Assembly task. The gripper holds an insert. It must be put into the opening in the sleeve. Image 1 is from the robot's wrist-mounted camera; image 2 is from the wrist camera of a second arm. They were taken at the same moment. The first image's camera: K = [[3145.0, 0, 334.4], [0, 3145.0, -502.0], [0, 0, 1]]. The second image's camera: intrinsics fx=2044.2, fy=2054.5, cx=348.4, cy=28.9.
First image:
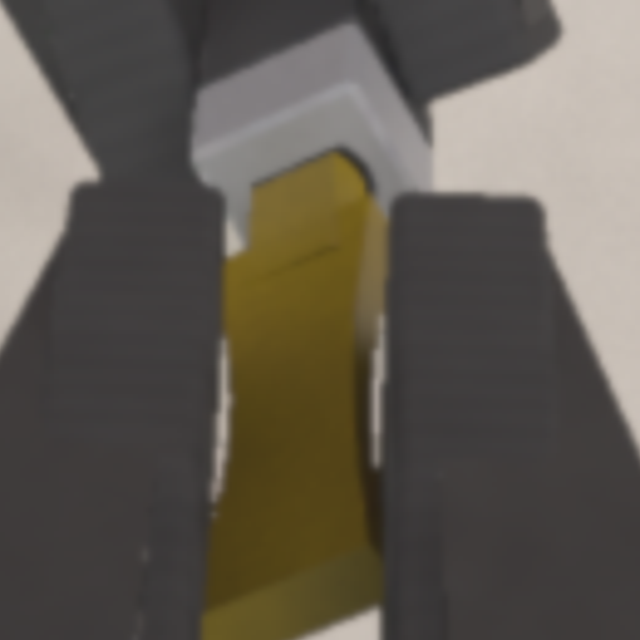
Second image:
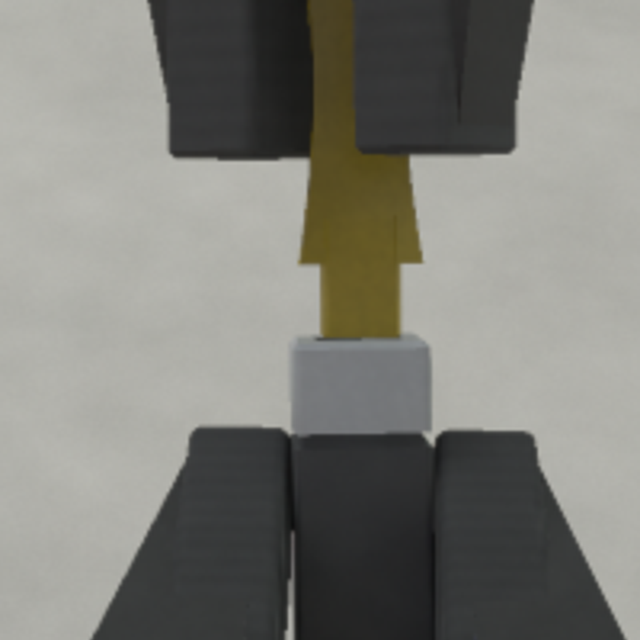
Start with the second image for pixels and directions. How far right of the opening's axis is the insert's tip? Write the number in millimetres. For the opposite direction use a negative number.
0.2
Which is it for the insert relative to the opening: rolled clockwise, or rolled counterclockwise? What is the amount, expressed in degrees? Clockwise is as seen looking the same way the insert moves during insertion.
0 deg
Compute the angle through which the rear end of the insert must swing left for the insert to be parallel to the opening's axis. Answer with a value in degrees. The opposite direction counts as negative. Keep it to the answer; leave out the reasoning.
0
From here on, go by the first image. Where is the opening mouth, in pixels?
(313, 193)
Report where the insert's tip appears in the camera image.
(308, 194)
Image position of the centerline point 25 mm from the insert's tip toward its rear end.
(295, 543)
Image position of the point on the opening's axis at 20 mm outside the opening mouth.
(305, 462)
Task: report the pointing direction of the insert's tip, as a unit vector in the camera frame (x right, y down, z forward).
[0.01, -0.35, 0.94]
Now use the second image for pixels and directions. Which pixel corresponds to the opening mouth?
(358, 338)
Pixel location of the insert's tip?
(361, 336)
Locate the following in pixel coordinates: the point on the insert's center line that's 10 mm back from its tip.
(359, 183)
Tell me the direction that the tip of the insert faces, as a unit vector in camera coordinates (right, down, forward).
[0.01, 1.00, -0.09]
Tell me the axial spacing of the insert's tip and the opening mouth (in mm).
0.2 mm
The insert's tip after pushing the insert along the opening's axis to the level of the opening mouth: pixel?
(361, 338)
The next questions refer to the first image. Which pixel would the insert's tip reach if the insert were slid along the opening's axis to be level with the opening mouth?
(308, 192)
